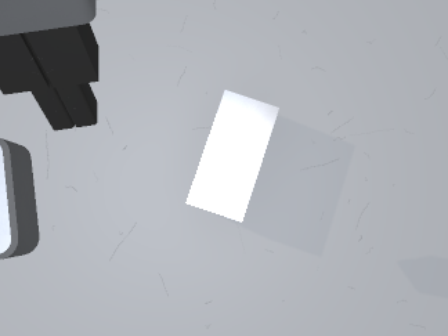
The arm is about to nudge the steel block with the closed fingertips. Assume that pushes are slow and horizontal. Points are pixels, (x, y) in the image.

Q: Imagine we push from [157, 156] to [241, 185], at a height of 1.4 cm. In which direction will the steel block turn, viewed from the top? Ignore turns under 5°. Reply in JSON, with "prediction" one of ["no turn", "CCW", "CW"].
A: {"prediction": "CCW"}
